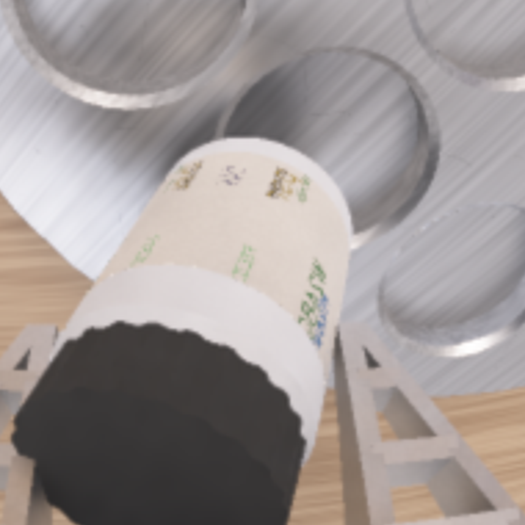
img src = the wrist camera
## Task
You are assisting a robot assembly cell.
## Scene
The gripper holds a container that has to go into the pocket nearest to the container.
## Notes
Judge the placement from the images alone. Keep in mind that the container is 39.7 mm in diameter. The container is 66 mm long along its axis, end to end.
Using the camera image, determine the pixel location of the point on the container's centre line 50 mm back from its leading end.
x=180, y=403
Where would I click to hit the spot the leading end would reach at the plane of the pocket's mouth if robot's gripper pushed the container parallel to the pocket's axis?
x=251, y=198
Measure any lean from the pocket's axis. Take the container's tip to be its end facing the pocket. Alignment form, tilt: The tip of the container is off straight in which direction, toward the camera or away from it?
The tip is off straight by 5° away from the camera.
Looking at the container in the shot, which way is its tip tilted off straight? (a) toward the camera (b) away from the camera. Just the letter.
b
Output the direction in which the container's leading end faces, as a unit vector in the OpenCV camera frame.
[0.28, -0.47, 0.84]
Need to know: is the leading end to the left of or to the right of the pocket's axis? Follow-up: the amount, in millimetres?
left, 18 mm
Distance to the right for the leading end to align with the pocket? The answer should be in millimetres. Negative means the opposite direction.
18
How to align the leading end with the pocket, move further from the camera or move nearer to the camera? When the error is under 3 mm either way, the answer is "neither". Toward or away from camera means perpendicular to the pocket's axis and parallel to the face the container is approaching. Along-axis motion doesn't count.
nearer
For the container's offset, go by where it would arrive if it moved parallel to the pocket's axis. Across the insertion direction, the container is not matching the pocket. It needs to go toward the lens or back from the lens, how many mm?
Toward the lens, 5 mm.
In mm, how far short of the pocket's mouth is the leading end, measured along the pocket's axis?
10 mm
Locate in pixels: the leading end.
x=254, y=223
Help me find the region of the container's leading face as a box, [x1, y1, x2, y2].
[170, 143, 342, 293]
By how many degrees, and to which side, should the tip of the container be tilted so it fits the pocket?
16° to the left
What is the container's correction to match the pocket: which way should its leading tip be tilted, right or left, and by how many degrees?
Left, 16 degrees
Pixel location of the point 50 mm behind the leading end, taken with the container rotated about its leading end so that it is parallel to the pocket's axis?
x=280, y=415
